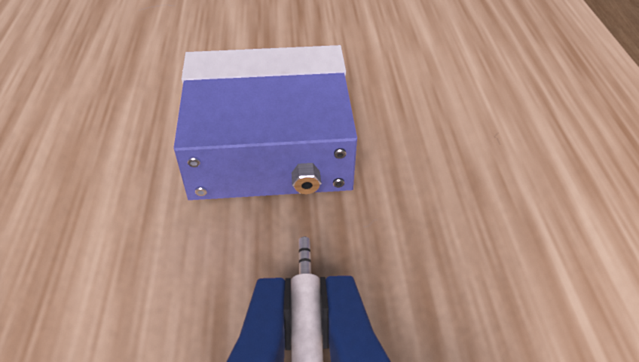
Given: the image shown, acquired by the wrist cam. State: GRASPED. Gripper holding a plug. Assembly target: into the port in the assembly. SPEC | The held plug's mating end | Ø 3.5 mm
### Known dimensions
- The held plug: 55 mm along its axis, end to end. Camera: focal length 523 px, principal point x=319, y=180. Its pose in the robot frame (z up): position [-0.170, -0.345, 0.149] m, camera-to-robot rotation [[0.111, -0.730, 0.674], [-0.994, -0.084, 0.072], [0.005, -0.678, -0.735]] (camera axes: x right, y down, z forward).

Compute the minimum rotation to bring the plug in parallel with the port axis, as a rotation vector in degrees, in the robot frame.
[-1, 5, 3]
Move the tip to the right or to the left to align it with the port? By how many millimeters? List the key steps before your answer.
Tip at x=304, y=238, port at x=306, y=185
Gap along the axis ≈ 21.6 mm
Pushed straight in, it lands at x=300, y=185
Its miss has a component of 6.9 px to the left
Scale that way ≈ 3.03 px/mm
Offset = 6.9 / 3.03 = 2.3 mm
So: Right, 2.3 mm
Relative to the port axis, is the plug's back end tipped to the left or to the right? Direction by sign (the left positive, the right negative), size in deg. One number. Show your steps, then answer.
Tip at x=304, y=238
30 mm back along its center line: x=306, y=334
If it were straight, that would be at x=311, y=330
The difference has a component of 5.6 px to the left
At about 3.77 px/mm, that's 5.6 / 3.77 = 1.5 mm
Its back end leans asin(1.5 / 30) = 3° that way, so its tip points to the right
So: 3
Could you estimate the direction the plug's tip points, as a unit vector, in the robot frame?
[0.99, 0.15, 0.08]
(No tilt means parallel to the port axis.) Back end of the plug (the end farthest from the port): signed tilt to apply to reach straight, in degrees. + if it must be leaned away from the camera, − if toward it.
-5°
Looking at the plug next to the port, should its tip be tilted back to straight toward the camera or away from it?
Its tip should be tilted back away from the camera.
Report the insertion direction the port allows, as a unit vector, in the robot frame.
[0.98, 0.20, 0.00]
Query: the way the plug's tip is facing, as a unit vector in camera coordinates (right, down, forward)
[-0.04, -0.79, 0.61]
